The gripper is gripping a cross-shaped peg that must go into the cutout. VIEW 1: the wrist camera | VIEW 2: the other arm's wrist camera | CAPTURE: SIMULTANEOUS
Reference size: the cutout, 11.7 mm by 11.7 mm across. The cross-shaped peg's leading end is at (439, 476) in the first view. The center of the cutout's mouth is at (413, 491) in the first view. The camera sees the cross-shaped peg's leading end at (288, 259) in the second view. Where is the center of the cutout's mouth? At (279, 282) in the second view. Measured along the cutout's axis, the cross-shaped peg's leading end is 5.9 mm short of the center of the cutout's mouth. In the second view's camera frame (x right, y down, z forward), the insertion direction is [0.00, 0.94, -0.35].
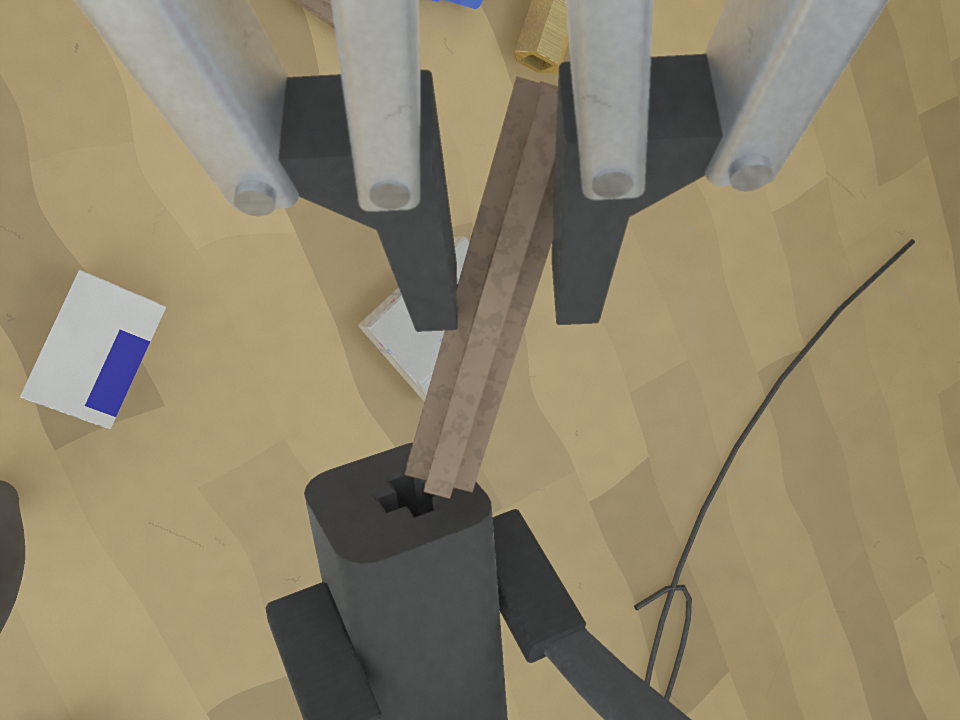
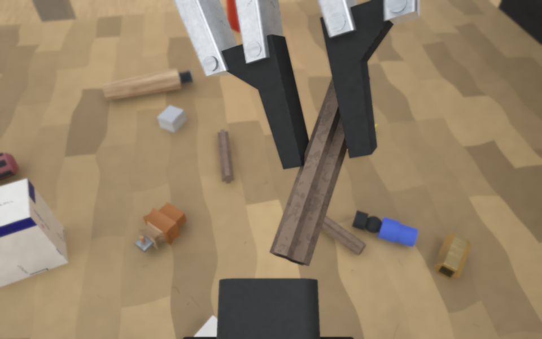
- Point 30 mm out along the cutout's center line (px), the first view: (393, 336)
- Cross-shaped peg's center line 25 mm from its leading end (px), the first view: (480, 339)
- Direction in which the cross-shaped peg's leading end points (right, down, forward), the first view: [-0.27, 0.89, 0.38]
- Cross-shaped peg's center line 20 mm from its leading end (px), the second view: (310, 194)
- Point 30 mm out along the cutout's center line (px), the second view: (278, 185)
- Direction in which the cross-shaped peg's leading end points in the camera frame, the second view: [-0.34, 0.90, -0.28]
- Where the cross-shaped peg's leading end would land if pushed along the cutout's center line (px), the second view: (289, 280)
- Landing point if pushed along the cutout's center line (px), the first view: (442, 505)

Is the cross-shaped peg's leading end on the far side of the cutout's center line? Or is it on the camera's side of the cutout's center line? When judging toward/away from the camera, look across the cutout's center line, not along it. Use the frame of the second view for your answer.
Camera's side

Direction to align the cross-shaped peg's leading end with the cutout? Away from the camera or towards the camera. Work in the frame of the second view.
Away

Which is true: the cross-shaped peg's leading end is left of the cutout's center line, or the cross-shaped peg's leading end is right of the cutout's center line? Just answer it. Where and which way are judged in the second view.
Right

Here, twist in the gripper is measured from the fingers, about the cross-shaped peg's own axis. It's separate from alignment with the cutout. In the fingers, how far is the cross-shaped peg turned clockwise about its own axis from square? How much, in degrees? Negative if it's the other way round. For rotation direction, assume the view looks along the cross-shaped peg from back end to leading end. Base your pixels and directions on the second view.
1

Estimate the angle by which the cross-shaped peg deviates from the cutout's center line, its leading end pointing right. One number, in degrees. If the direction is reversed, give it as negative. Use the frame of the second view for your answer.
-20

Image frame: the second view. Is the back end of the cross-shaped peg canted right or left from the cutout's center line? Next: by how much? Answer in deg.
20° right

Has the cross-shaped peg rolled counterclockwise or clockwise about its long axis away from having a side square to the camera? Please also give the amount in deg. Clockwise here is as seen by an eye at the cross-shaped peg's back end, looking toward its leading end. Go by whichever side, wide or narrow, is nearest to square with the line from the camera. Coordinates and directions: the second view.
29° clockwise

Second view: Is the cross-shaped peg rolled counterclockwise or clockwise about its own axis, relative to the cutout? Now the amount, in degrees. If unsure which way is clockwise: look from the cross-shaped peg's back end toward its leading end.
30° clockwise

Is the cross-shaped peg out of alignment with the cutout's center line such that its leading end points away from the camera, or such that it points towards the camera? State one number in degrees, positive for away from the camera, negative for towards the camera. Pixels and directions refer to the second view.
3
